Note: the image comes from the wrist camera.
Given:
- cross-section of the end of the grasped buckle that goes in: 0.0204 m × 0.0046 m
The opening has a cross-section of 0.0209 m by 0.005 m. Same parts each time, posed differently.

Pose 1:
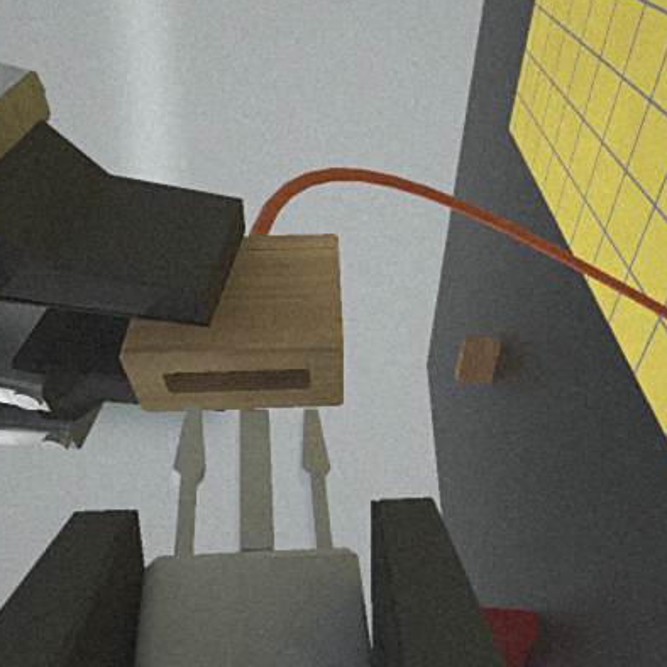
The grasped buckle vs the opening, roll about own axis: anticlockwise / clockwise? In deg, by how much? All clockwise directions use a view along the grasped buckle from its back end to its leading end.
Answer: 14.9 degrees clockwise
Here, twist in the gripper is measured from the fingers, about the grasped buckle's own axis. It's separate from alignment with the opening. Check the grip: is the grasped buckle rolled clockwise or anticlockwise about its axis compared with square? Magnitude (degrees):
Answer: 15.0 degrees clockwise
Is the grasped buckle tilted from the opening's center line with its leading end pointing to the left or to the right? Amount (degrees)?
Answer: 5.4 degrees left

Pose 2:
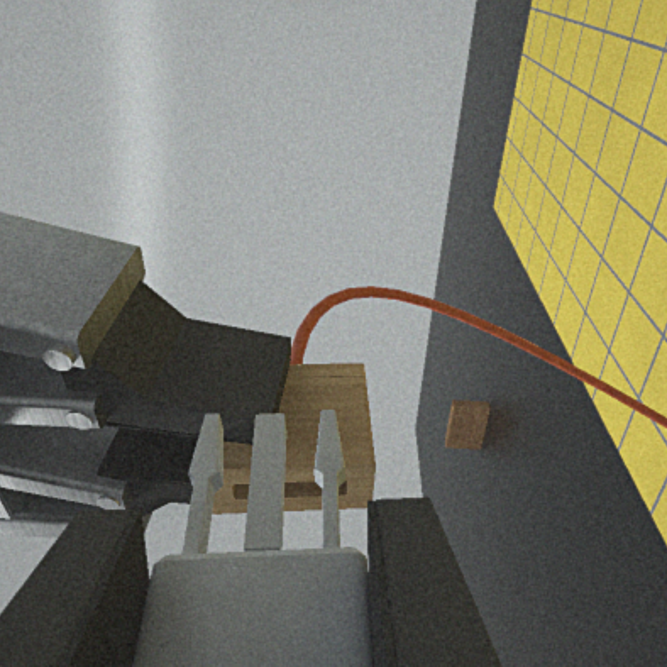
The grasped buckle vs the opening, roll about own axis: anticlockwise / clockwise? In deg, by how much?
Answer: 1.3 degrees anticlockwise
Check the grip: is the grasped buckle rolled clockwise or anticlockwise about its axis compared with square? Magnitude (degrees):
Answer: 0.0 degrees
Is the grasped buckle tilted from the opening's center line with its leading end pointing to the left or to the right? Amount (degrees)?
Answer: 0.4 degrees right

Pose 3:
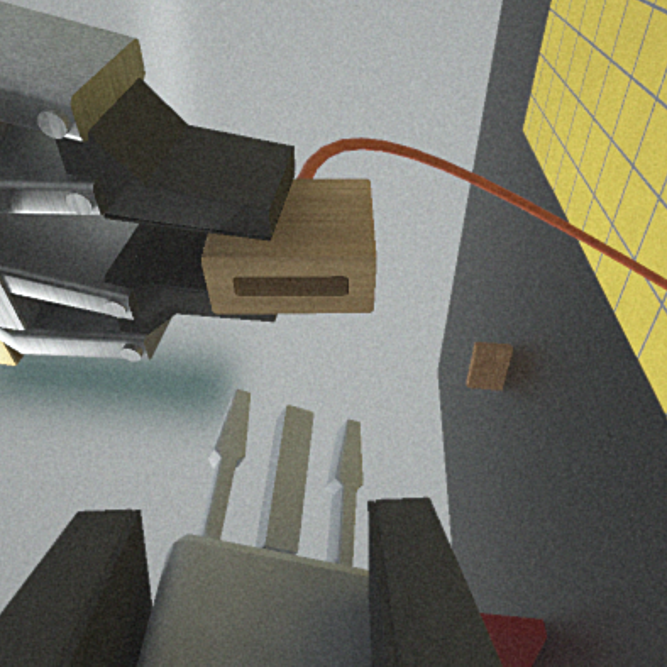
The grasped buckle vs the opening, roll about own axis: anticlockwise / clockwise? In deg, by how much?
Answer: 22.7 degrees clockwise
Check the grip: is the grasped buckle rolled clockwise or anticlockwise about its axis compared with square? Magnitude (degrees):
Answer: 22.4 degrees clockwise
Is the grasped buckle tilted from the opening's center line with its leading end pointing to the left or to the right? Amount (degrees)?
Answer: 4.1 degrees right

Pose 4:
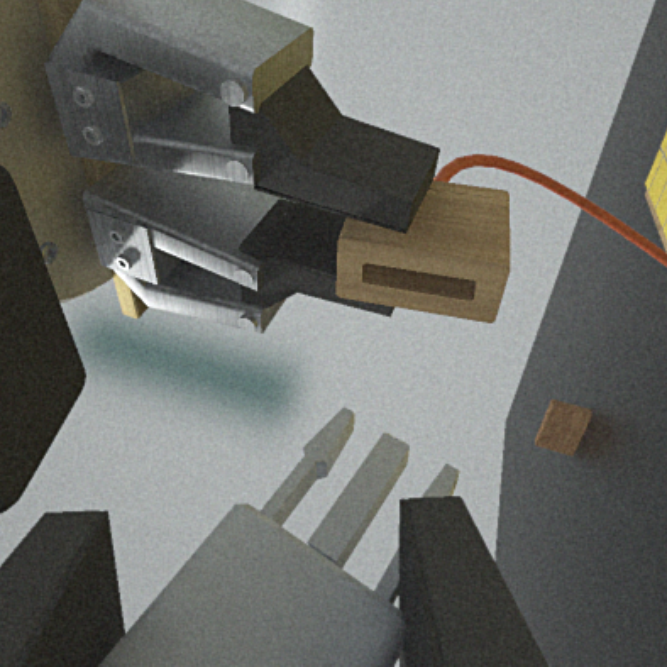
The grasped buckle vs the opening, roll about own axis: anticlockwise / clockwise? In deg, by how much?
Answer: 1.5 degrees anticlockwise
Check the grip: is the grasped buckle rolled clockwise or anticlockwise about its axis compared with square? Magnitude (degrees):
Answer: 1.0 degrees clockwise
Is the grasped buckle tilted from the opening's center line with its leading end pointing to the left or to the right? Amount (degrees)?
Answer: 21.1 degrees right

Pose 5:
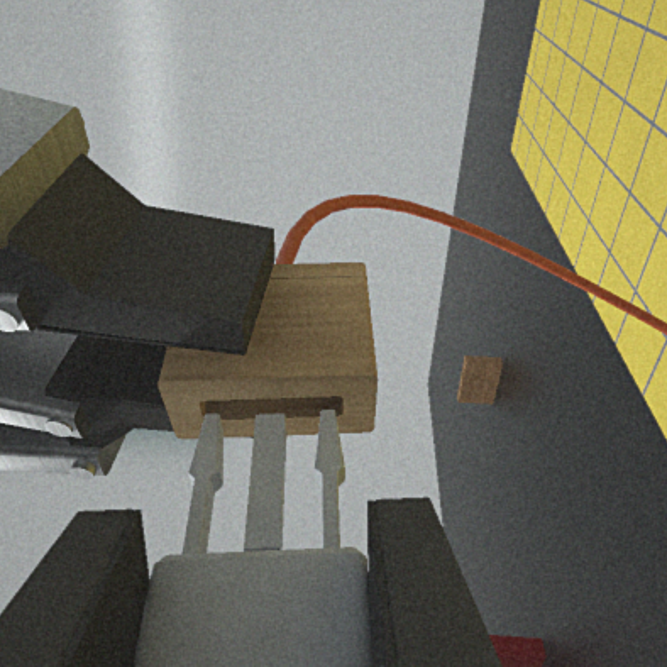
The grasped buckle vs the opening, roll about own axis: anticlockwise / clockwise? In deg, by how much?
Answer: 0.0 degrees
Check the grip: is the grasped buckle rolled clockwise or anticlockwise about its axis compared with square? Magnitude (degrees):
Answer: 0.0 degrees
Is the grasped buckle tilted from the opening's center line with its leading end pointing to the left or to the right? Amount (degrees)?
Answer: 0.0 degrees

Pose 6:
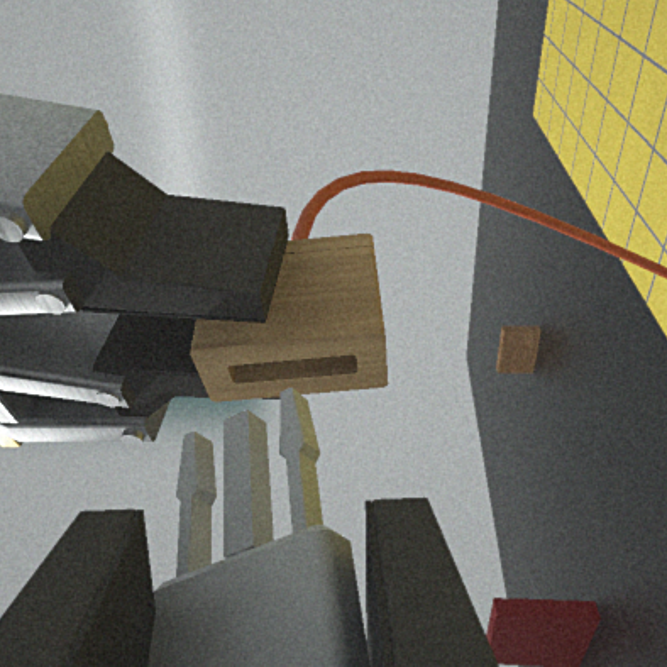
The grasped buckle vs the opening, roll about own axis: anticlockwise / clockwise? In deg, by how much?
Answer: 23.1 degrees anticlockwise
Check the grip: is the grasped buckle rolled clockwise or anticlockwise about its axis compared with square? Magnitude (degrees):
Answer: 28.2 degrees anticlockwise
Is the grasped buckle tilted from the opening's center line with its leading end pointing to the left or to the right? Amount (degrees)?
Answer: 6.4 degrees left

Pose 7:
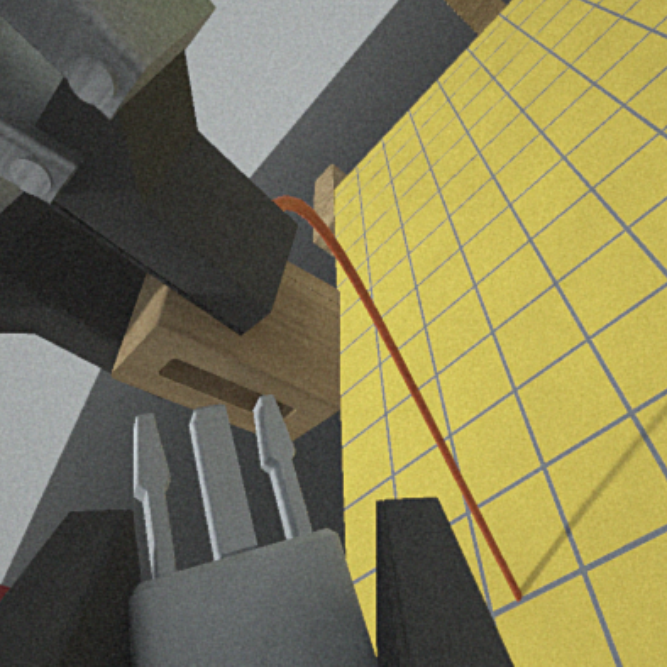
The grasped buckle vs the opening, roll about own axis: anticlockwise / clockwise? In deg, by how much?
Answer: 20.2 degrees anticlockwise
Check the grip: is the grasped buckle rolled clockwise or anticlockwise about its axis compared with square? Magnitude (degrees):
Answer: 20.7 degrees clockwise
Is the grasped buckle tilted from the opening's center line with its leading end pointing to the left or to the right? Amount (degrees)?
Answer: 20.7 degrees left

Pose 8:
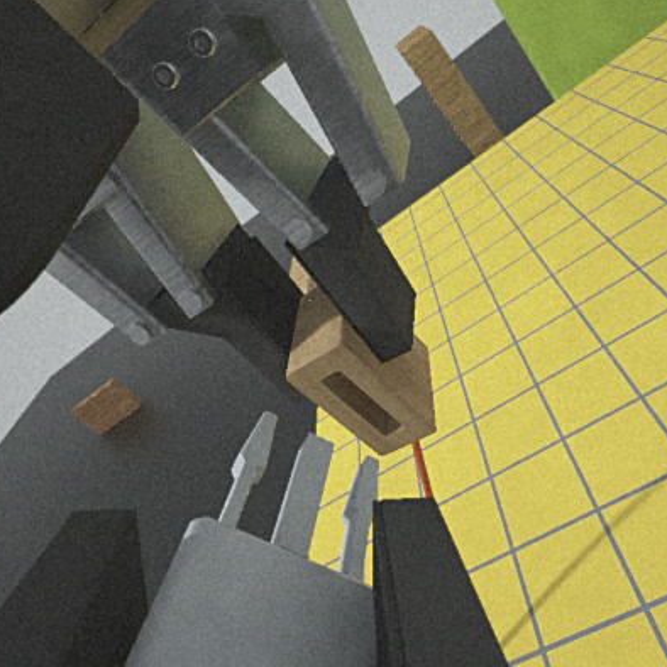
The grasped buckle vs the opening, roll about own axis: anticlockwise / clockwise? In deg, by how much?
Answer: 28.2 degrees anticlockwise
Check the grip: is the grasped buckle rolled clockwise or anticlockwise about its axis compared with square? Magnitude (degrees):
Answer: 23.0 degrees clockwise
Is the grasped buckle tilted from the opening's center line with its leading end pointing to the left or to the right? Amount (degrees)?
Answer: 6.8 degrees right
